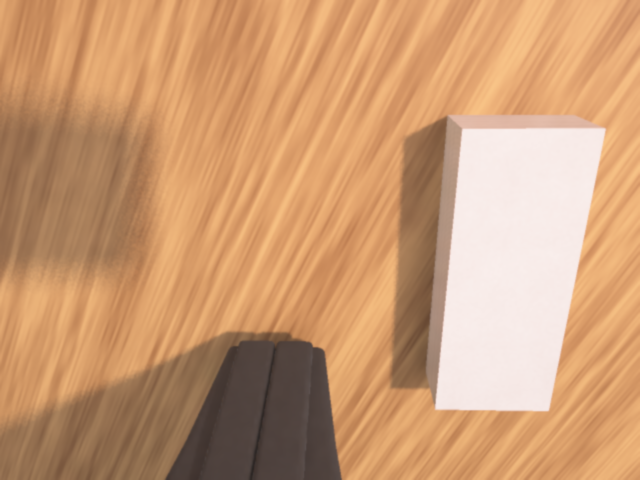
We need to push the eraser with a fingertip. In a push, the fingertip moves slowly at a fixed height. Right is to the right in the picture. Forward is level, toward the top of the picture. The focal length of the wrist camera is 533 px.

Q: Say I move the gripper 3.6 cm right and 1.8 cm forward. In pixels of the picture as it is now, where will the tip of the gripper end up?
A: (485, 303)

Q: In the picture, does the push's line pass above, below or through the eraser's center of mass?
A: Below it

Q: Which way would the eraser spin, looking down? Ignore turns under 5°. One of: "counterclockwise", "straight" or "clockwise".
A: counterclockwise

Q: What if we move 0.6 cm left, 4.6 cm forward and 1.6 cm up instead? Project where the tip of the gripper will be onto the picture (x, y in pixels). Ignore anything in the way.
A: (208, 163)

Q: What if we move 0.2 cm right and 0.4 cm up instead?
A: (288, 399)

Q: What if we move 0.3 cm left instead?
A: (262, 384)

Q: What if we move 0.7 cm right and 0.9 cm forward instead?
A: (314, 342)
